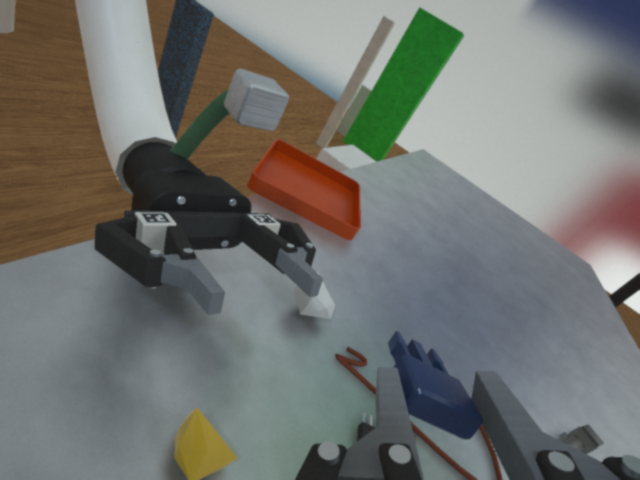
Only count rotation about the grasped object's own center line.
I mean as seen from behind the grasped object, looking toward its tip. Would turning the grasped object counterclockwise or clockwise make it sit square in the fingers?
counterclockwise

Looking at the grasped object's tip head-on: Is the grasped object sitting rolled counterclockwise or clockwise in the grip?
counterclockwise

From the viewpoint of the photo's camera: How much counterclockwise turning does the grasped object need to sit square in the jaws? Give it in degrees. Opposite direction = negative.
28

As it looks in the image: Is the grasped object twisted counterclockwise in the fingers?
no
